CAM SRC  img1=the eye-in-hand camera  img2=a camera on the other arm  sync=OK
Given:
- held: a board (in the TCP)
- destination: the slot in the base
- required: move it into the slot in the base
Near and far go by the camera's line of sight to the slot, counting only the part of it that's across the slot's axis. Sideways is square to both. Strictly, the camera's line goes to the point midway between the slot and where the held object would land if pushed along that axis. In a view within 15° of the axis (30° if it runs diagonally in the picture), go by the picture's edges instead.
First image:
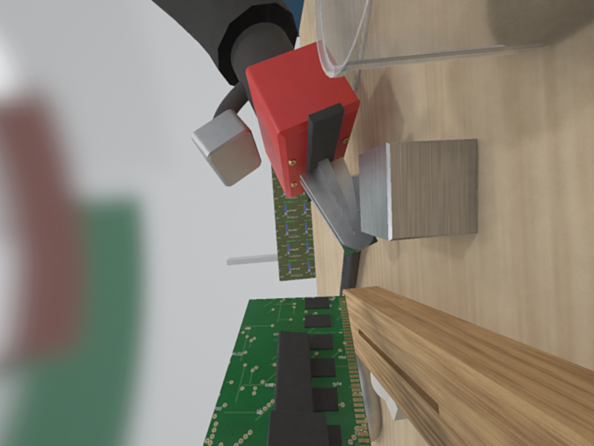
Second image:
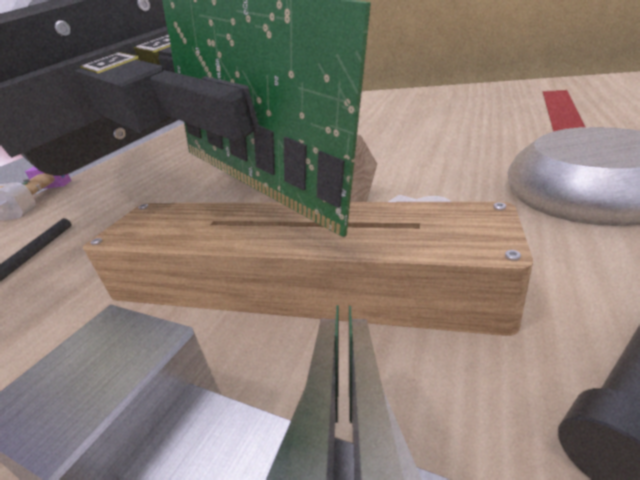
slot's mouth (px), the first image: (386, 358)
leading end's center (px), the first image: (355, 356)
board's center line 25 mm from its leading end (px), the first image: (302, 357)
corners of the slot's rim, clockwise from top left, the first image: (358, 328), (438, 403), (439, 415), (358, 333)
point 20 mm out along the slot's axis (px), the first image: (349, 363)
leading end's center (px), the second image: (255, 187)
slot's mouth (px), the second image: (306, 224)
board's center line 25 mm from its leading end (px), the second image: (250, 118)
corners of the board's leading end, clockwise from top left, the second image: (191, 154), (194, 153), (341, 233), (338, 235)
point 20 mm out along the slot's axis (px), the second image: (298, 177)
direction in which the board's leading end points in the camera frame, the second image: [-0.04, 0.81, 0.59]
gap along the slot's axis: 20 mm
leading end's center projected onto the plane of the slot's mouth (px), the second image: (266, 235)
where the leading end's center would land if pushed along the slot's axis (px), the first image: (397, 351)
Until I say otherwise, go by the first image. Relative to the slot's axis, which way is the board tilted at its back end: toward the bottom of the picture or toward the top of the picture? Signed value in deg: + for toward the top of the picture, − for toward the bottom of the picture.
6
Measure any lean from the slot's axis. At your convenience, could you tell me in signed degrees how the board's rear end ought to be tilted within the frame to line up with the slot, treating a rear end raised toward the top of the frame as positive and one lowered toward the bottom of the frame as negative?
-6°
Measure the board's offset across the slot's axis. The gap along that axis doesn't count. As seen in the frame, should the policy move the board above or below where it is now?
Below
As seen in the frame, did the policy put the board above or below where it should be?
Above
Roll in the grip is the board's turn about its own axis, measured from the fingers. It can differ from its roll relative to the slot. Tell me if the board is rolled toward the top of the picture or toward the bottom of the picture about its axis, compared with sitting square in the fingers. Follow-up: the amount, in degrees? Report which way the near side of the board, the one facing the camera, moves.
1° down
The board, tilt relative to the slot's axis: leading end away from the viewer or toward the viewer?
toward
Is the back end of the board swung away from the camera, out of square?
Yes
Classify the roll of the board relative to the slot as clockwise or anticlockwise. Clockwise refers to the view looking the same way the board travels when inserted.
clockwise
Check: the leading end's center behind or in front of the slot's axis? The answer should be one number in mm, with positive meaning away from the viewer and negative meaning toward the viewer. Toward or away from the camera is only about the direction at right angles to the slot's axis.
-16
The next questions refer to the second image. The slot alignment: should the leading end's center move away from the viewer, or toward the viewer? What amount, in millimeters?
2 mm away
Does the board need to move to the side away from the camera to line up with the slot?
Yes
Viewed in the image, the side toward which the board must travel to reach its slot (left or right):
Right
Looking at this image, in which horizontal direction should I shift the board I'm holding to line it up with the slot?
To the right.
